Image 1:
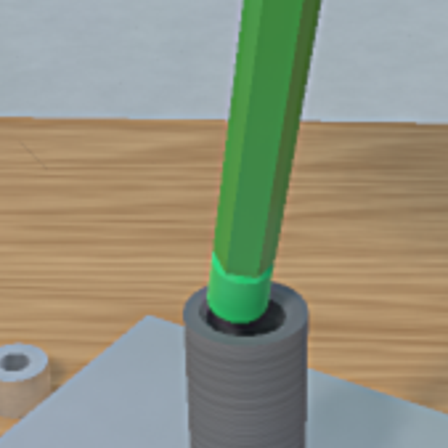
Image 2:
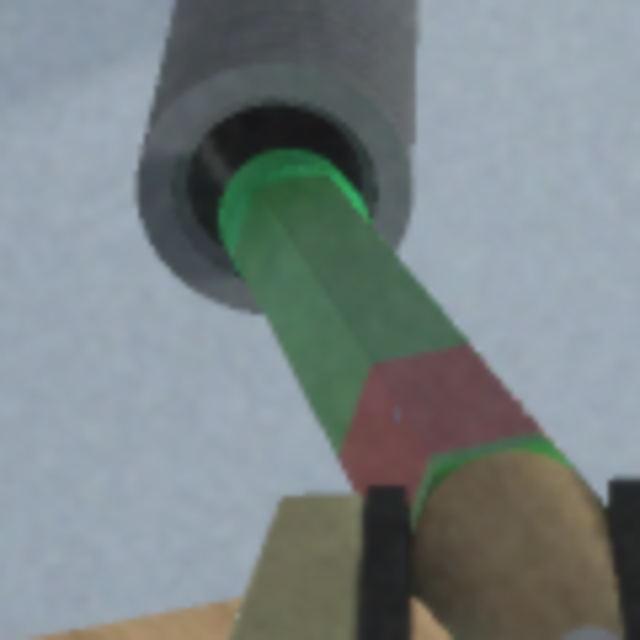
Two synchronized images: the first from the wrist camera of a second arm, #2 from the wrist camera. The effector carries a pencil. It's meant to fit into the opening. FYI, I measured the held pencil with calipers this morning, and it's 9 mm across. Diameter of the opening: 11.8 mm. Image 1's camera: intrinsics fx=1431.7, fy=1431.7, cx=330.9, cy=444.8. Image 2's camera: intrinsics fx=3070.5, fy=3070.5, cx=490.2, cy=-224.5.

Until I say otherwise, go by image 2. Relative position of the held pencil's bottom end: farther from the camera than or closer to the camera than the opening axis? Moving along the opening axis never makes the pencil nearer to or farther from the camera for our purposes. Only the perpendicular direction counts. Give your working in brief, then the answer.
Image 2: leading end at (285, 214), opening at (274, 191)
Image 1: leading end at (237, 302), opening at (245, 310)
Let g be the gap along the axis, d the offset away from image 2's camera, and s the offset to the right in image 2
s ≈ 0.9 mm
In image 2 it looks 1.4 mm out along the axis: 0.44 g + 0.9 d = 1.4
In image 1 it looks 1.2 mm out along the axis: 0.84 g + 0.42 d - 0.34 s = 1.2
Solving: g = 1.3 mm, d = 0.9 mm
Answer: farther
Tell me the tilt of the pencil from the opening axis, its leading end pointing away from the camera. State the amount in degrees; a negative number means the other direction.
19
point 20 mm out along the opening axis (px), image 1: (243, 189)
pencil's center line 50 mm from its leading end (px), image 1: (276, 38)
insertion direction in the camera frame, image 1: [-0.02, 0.79, 0.62]
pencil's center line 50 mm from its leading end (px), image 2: (384, 362)
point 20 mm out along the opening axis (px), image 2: (256, 337)
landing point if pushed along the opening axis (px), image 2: (286, 205)
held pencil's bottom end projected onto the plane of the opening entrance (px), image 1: (237, 310)
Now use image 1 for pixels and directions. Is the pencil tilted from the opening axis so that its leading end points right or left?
left
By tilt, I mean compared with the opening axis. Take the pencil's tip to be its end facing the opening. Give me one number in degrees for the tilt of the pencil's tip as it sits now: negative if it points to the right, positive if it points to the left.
+6°
